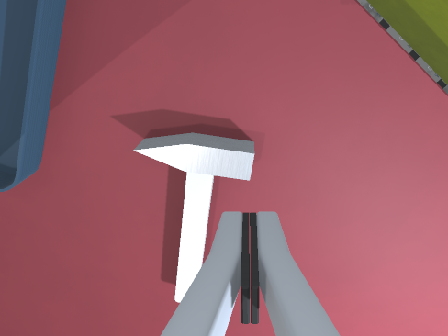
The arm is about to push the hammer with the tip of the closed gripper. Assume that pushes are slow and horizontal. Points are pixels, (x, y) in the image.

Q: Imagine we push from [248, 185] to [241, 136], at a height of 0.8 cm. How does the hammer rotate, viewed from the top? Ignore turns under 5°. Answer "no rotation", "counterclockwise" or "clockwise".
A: counterclockwise
